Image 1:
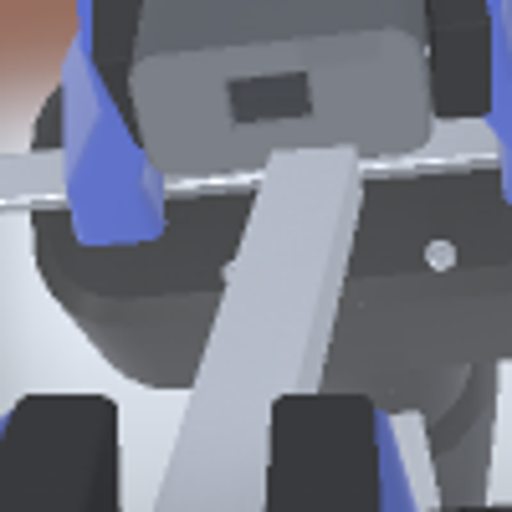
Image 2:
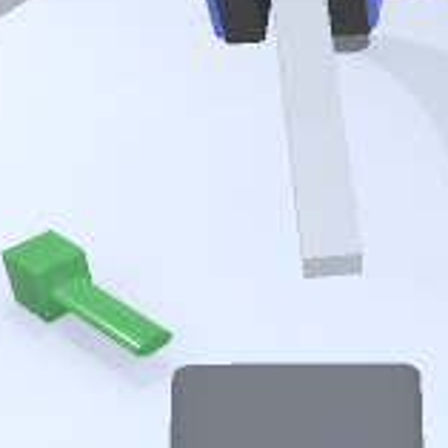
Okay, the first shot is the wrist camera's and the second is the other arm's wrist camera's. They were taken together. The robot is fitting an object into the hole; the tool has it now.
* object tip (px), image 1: (317, 172)
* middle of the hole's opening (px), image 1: (270, 100)
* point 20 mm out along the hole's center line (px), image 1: (263, 199)
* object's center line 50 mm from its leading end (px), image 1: (238, 455)
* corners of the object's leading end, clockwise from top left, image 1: (271, 151), (355, 145), (362, 194), (280, 199)
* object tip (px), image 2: (333, 266)
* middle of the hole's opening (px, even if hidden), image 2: (290, 384)
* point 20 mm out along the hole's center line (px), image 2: (290, 260)
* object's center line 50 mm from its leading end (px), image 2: (301, 22)
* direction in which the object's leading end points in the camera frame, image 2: [0.13, 0.92, -0.38]
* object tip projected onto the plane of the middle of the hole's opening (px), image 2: (334, 390)
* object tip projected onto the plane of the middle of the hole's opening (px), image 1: (320, 71)

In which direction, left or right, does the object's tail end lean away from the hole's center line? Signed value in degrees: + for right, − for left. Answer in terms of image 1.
-7

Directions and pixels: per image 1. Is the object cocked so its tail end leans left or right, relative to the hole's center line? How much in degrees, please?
left, 7 degrees

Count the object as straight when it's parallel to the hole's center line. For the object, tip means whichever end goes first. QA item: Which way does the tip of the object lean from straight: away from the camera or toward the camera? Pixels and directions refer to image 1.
The tip leans 6° away from the camera.

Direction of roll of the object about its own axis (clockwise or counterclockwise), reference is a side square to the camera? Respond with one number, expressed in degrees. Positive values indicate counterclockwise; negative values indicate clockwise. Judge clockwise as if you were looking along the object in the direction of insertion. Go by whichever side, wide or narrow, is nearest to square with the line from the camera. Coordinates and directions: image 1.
+22

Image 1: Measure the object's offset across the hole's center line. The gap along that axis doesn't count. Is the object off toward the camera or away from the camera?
toward the camera
